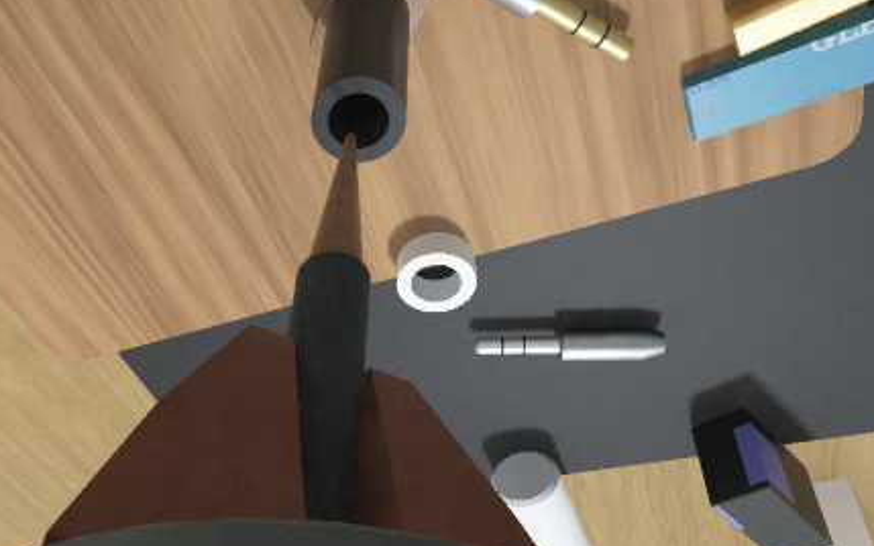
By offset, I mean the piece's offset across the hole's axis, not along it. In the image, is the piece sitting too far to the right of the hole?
No
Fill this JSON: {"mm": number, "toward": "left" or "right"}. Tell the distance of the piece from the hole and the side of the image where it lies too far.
{"mm": 1.3, "toward": "left"}
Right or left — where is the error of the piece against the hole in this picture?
Left
